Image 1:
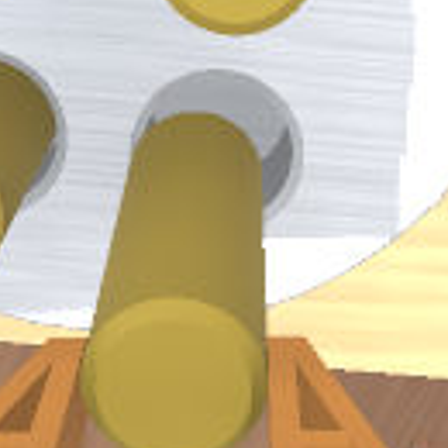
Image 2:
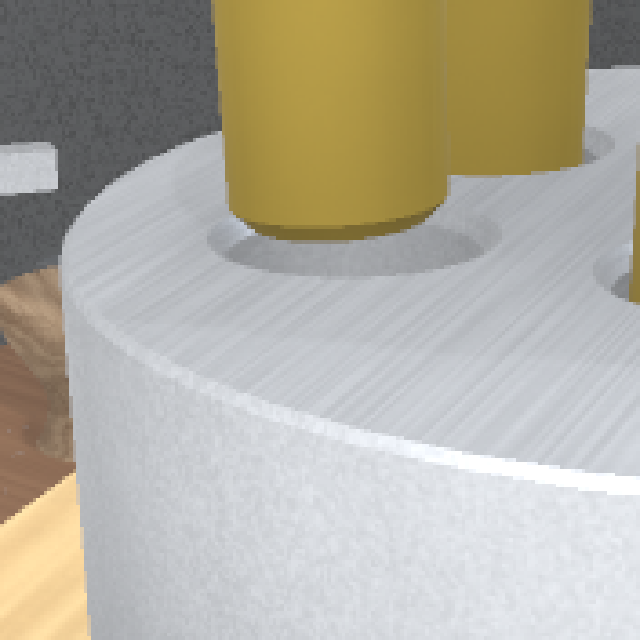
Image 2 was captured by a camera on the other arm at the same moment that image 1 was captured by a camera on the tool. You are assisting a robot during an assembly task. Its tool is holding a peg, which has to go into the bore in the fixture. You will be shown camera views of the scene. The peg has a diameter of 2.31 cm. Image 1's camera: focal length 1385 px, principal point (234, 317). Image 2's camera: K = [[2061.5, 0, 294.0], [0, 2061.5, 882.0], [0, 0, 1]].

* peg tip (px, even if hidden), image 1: (196, 171)
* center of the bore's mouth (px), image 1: (216, 155)
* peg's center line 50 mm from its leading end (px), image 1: (184, 286)
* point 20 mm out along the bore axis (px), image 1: (214, 189)
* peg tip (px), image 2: (339, 217)
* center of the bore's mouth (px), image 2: (354, 234)
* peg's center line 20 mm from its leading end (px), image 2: (328, 13)
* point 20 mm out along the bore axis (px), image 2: (352, 27)
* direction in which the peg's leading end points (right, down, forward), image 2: [0.07, 0.85, 0.53]
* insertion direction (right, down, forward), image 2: [0.02, 0.84, 0.54]
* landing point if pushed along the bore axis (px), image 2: (339, 223)
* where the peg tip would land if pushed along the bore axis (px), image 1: (196, 170)

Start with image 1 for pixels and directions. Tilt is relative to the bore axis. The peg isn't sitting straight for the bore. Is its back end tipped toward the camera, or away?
Away

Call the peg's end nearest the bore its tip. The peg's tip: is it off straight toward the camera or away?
Toward, by 3°.

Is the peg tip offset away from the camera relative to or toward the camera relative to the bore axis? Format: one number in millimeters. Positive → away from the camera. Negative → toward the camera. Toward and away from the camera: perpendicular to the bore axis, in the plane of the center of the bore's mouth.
3.0

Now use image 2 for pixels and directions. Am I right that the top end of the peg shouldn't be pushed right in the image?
No

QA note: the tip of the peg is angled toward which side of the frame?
Right
